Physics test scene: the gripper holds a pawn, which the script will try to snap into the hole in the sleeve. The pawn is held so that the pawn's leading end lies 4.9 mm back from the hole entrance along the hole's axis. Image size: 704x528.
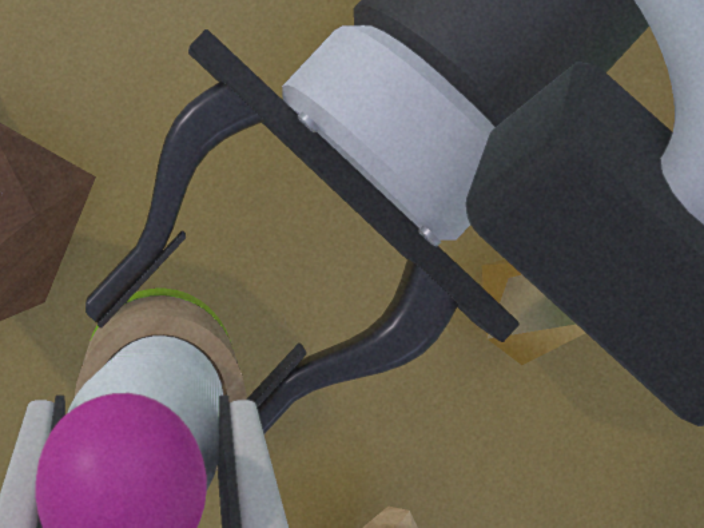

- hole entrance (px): (160, 403)
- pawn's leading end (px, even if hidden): (160, 401)
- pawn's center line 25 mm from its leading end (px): (149, 423)
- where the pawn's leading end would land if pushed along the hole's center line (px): (160, 394)
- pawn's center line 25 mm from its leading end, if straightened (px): (160, 440)
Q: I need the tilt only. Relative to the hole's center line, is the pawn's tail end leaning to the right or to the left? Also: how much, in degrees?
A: 4° left
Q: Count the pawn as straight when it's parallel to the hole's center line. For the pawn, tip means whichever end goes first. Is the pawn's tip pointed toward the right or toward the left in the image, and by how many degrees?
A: Toward the right, 4°
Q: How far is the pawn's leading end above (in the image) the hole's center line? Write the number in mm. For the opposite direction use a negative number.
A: 1.6
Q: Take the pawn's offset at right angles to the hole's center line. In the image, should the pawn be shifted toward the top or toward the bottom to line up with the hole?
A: Toward the bottom
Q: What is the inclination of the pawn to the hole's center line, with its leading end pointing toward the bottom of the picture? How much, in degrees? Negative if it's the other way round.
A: 6
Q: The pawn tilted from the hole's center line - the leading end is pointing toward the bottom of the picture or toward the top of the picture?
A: down
